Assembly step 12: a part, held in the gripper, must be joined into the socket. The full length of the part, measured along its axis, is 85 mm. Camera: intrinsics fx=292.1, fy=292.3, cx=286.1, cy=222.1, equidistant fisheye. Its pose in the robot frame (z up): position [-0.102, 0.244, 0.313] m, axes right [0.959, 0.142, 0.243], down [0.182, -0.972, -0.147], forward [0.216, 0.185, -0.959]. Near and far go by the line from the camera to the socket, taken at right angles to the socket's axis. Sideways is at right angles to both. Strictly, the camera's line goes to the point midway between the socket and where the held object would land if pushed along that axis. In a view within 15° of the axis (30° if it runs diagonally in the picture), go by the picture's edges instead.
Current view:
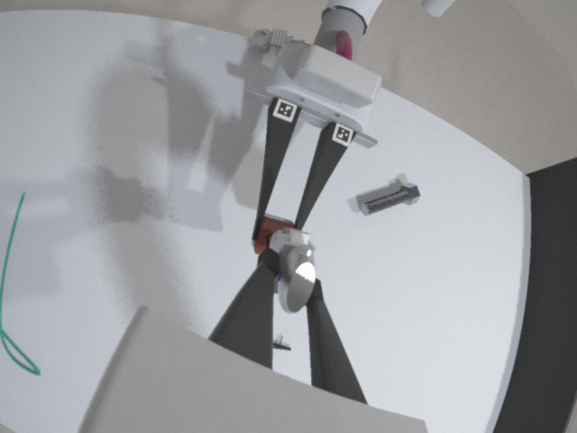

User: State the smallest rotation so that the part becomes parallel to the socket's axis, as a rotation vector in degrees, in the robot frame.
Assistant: [2, 0, 0]
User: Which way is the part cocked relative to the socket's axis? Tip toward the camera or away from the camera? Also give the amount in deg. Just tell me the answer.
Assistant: Away, 1 degree
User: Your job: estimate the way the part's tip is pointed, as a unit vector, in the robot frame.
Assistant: [0.00, 0.38, -0.93]
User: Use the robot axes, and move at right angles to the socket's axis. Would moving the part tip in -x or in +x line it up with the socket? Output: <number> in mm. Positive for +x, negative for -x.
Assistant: 0
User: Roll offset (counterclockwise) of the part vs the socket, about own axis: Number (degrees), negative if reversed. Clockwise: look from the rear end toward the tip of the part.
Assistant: 3
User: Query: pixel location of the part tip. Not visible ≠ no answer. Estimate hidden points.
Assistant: [277, 241]
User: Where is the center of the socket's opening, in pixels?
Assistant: [275, 241]
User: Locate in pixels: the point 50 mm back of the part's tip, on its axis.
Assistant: [288, 264]
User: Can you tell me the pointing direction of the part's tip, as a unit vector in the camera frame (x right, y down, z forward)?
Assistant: [-0.17, -0.23, 0.96]
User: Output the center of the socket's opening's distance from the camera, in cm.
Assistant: 24.0 cm
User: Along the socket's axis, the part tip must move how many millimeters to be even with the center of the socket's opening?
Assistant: 6 mm
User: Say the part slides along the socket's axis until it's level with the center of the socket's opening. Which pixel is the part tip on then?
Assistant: [276, 239]
